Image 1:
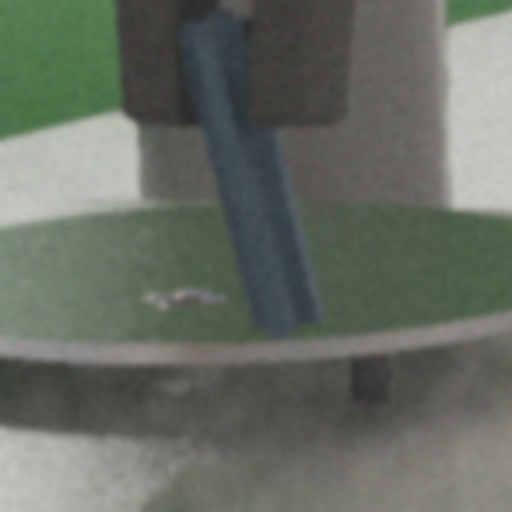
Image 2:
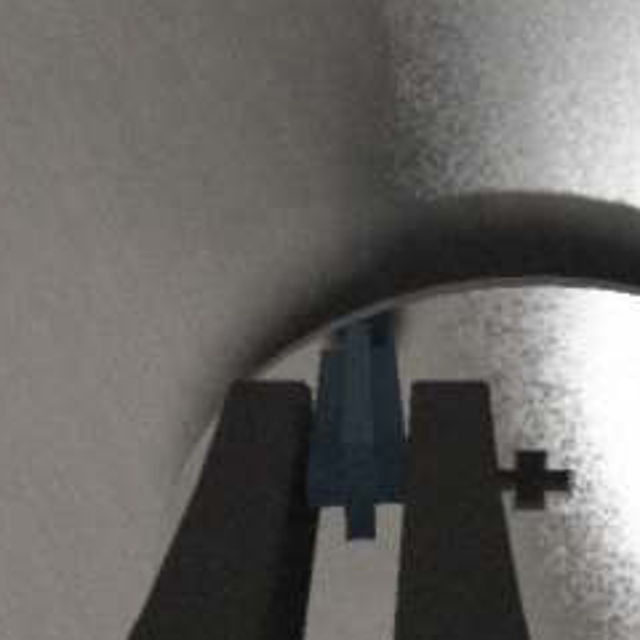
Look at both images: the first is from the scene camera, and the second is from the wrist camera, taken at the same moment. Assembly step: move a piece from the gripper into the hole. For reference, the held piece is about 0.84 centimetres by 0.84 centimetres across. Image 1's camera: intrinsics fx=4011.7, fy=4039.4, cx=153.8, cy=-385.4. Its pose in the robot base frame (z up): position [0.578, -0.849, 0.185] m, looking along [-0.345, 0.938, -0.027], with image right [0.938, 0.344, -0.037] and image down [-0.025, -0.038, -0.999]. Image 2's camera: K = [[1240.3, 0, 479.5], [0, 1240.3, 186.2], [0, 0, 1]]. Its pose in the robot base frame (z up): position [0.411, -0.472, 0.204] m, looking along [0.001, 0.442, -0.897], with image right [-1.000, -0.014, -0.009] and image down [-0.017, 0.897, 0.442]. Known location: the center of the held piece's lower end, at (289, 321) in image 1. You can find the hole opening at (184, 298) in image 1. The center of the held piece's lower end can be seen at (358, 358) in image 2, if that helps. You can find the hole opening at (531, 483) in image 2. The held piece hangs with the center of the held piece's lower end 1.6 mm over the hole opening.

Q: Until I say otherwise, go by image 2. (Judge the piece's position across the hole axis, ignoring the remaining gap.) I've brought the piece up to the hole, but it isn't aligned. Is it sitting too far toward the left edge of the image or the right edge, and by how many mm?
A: The left edge, 21 mm

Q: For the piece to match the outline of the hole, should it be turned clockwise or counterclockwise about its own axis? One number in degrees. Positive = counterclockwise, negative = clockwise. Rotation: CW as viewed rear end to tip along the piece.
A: -1

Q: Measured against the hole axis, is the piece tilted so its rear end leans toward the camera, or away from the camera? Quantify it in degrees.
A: Toward, 19 degrees

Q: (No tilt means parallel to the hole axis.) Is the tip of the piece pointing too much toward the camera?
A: No

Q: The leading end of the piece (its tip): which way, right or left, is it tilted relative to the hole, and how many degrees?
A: Left, 5°

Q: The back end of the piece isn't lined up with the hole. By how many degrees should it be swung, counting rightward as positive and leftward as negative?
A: -5°

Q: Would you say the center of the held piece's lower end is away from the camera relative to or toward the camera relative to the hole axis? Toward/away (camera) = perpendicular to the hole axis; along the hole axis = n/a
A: Toward

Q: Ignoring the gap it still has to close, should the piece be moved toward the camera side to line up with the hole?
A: No
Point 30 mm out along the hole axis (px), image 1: (176, 61)
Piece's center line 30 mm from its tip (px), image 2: (359, 450)
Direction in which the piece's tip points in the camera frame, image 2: [-0.10, -0.14, 0.99]
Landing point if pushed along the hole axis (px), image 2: (360, 350)
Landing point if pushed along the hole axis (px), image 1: (289, 334)

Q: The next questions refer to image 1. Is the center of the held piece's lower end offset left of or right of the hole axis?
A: Right

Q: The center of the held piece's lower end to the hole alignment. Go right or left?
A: Left

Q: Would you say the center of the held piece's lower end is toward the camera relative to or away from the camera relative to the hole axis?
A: Toward

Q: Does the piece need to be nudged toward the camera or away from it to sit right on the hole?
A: Away from it
